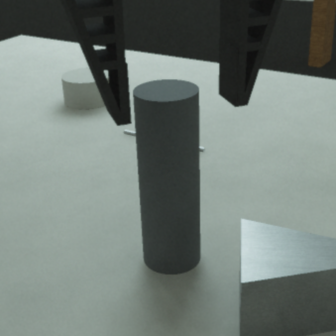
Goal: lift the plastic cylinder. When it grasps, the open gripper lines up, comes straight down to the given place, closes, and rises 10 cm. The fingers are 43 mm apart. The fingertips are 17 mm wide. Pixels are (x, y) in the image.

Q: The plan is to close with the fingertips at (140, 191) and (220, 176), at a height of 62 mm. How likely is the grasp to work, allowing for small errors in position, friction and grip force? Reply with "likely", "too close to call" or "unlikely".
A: unlikely
